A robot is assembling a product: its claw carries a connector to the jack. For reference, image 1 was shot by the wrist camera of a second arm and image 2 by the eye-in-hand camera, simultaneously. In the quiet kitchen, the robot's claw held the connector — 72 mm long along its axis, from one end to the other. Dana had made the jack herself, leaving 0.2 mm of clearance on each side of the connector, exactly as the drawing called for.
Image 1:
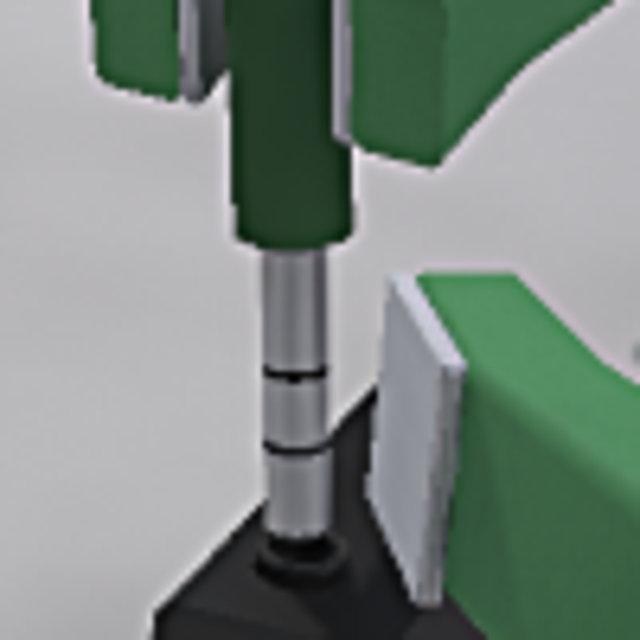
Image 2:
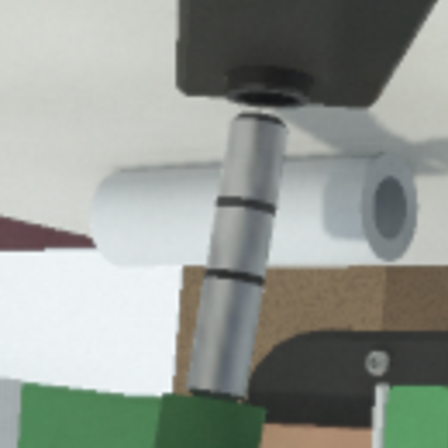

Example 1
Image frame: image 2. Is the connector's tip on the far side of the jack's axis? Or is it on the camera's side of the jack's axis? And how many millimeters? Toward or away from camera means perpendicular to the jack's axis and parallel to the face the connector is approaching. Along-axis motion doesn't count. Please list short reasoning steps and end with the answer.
Image 2: tip at [260, 117], jack at [267, 98]
Image 1: tip at [297, 531], jack at [303, 547]
Let g be the gap along the axis, d the offset away from image 2's camera, and s the offset to the right in image 2
s ≈ -0.5 mm
In image 2 it looks 1.9 mm out along the axis: 0.98 g + 0.21 d = 1.9
In image 1 it looks 1.5 mm out along the axis: 0.89 g - 0.43 d - 0.13 s = 1.5
Solving: g = 1.8 mm, d = 0.5 mm
Answer: Far side, 0.5 mm

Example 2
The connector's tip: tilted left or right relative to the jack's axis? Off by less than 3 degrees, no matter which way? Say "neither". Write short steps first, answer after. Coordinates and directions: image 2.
Tip at [260, 117]
30 mm back along its center line: [214, 401]
If it were straight, that would be at [237, 404]
The difference has a component of 22.9 px left
At about 9.49 px/mm, that's 22.9 / 9.49 = 2.4 mm
Its back end leans asin(2.4 / 30) = 5° that way, so its tip points right
Answer: Right
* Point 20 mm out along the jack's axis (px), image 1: [317, 355]
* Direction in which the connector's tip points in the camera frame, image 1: [0.08, 0.94, 0.33]
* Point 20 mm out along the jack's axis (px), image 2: [251, 291]
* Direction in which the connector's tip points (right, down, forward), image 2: [0.16, -0.99, -0.05]
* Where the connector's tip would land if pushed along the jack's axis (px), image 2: [262, 99]
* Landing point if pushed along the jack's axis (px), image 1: [296, 548]
